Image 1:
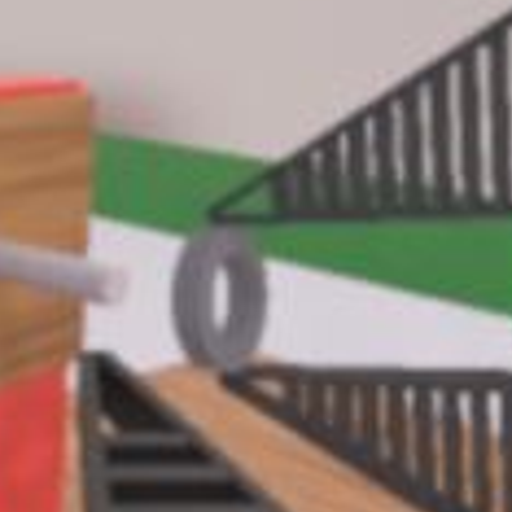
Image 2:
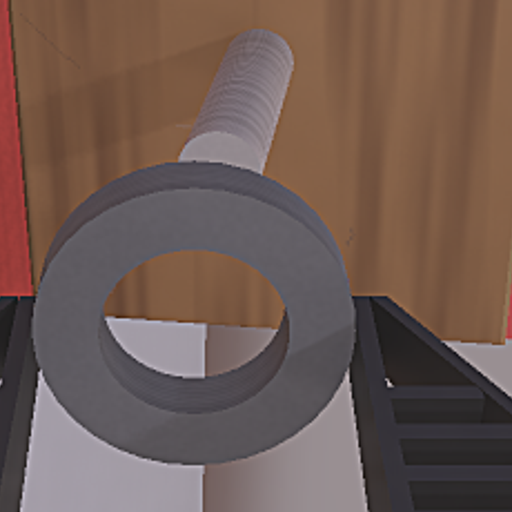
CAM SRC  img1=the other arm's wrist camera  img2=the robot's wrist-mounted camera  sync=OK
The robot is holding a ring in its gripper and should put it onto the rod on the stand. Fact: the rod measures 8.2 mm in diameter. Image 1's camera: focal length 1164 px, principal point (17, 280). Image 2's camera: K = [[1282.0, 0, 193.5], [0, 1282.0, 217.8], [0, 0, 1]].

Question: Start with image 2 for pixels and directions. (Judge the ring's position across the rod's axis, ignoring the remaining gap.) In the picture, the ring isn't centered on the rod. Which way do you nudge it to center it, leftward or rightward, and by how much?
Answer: Leftward, 1.8 mm

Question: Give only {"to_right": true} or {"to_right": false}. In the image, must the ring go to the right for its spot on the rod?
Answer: {"to_right": false}

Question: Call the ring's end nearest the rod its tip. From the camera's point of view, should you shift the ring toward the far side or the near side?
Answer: The near side

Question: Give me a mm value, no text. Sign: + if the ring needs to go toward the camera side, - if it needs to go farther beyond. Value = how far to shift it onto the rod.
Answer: 4.8

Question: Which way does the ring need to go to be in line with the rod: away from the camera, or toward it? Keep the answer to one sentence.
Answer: It needs to go toward the camera.

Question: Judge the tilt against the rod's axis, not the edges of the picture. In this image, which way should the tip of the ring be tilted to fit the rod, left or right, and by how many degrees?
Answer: Right, 9.2 degrees

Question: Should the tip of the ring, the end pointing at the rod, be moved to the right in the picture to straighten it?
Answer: Yes
